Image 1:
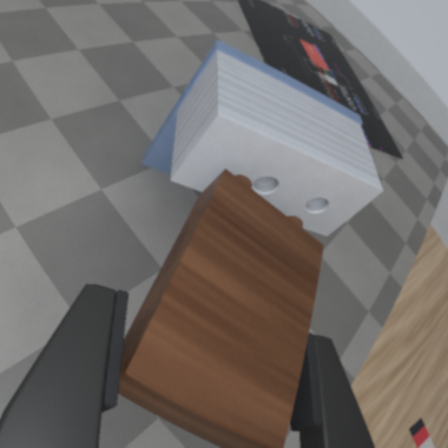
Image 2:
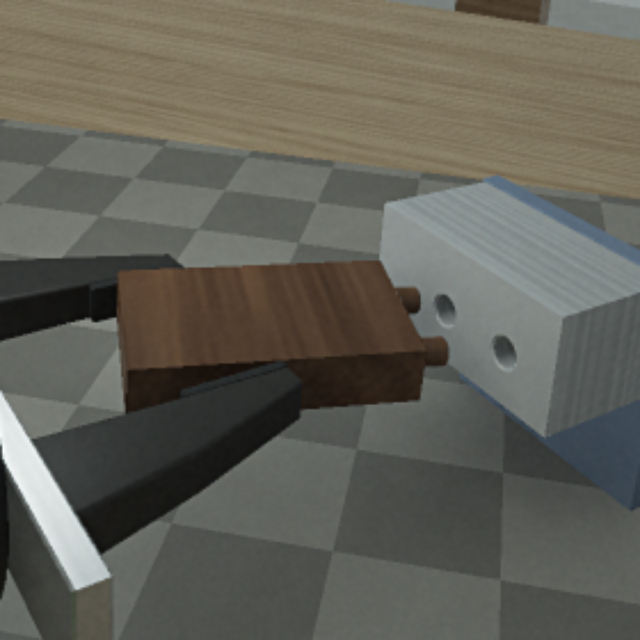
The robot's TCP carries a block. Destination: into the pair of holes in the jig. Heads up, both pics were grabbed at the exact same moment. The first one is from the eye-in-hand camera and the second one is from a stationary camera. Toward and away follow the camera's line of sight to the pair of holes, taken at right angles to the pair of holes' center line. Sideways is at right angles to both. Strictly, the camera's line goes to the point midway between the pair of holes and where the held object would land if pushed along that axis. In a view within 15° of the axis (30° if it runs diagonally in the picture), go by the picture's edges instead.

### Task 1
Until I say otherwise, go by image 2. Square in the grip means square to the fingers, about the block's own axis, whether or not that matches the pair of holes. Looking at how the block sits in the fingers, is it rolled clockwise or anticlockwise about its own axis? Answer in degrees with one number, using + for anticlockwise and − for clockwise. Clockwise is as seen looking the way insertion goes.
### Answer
-4
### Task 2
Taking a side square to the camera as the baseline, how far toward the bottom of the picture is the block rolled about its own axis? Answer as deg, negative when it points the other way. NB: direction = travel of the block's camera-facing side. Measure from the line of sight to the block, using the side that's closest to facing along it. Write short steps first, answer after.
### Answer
Across its tip, its midline runs from (429, 335) to (432, 313)
Square to the camera, that would run from (431, 338) to (429, 310)
So it's rolled about 35° toward the bottom of the picture
Answer: 35
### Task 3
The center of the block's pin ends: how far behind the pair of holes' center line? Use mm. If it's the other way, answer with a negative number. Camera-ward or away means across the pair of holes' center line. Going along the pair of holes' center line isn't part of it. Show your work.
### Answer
Image 2: tip at (430, 324), pair of holes at (473, 331)
Image 1: tip at (268, 202), pair of holes at (292, 196)
Let g be the gap along the axis, d the offset away from image 2's camera, and s the offset downward in image 2
s ≈ -4.0 mm
In image 2 it looks 8.4 mm out along the axis: 0.8 g + 0.61 d + 0.01 s = 8.4
In image 1 it looks -7.3 mm across the axis (right is positive): -1.0 d - 0.08 s = -7.3
Solving: g = 4.7 mm, d = 7.6 mm
Answer: 7.6
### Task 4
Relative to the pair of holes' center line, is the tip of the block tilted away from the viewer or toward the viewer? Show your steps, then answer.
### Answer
If it were straight, the block would be seen about 55° from end-on
It's seen about 71° from end-on
Its rear end leans 71 - 55 = 16° away from the viewer, so its tip points toward the viewer
Answer: toward
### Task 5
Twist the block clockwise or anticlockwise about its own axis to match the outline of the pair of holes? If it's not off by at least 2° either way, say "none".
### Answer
anticlockwise
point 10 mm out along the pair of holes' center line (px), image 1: (296, 222)
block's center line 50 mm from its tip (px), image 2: (206, 337)
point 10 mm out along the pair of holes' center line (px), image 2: (437, 342)
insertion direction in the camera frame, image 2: [0.83, -0.11, 0.55]
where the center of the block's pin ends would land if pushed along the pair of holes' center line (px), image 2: (447, 319)
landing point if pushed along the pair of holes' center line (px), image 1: (266, 190)
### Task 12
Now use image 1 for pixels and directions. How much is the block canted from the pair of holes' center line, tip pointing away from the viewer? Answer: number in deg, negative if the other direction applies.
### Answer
14
